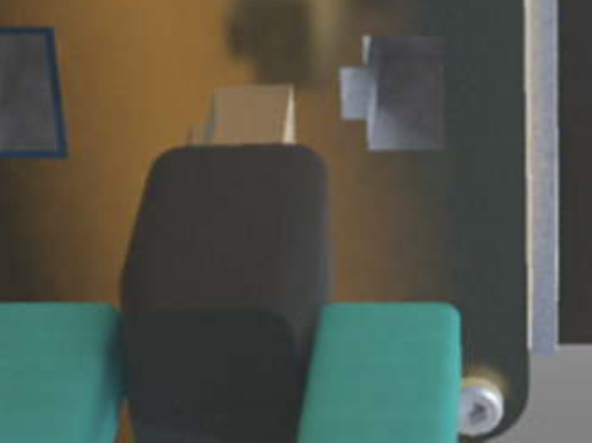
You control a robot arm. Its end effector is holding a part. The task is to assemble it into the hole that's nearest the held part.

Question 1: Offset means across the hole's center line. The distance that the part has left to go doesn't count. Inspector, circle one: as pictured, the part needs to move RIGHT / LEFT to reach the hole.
Right

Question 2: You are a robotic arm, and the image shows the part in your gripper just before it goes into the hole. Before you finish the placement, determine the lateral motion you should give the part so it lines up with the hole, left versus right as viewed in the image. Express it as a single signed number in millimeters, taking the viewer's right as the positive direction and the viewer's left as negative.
+12.0 mm

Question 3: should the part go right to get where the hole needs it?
yes

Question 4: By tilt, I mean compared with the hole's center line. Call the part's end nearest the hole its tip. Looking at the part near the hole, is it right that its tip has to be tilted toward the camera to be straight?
Yes

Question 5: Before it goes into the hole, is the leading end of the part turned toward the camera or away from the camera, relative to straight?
away

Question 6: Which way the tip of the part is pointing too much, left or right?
It points too much to the left.
